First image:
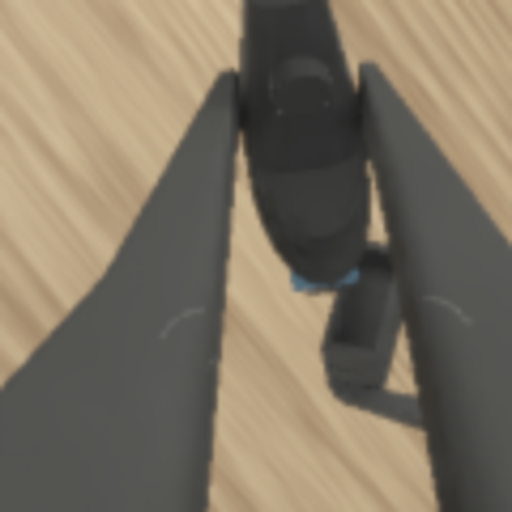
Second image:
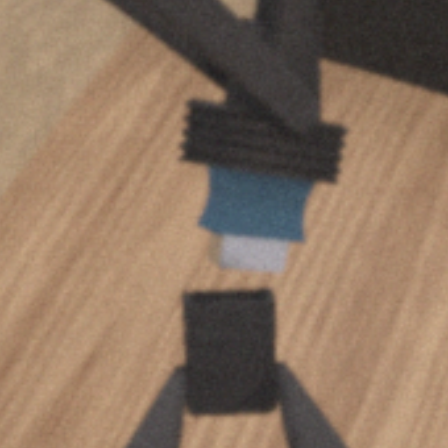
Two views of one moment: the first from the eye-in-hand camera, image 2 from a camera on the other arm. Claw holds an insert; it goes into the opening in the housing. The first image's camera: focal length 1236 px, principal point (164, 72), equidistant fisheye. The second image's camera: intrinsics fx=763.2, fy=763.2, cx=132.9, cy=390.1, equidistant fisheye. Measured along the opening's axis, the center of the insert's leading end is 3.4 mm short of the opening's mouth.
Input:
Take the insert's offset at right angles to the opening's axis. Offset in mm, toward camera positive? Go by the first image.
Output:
-6.3 mm

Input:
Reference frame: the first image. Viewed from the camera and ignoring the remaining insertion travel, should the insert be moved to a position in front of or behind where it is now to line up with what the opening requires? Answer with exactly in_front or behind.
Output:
in_front

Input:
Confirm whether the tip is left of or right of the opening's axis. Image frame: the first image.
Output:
left

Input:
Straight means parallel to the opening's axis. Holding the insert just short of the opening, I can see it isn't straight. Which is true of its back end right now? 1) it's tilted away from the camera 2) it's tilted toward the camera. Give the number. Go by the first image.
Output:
1

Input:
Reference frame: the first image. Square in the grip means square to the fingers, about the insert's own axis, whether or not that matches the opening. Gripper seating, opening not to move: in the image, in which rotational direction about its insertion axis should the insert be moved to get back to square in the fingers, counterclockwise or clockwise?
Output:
Clockwise

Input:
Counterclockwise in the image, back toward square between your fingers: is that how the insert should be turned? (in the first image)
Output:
No

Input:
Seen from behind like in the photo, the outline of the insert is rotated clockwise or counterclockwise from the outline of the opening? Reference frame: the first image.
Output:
counterclockwise

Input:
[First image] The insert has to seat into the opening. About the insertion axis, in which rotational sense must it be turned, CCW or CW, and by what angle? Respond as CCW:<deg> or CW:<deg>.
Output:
CW:24
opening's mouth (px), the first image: (365, 297)
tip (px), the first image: (318, 254)
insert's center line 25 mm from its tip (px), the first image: (304, 144)
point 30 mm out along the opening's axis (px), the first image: (359, 216)
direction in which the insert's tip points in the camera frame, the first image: [0.17, 0.67, 0.72]
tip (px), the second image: (245, 266)
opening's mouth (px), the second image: (228, 296)
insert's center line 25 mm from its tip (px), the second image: (266, 142)
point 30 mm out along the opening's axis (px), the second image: (220, 138)
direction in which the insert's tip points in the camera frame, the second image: [-0.14, 0.92, 0.38]
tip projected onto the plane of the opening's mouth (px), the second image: (245, 283)
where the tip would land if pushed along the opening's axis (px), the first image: (319, 262)
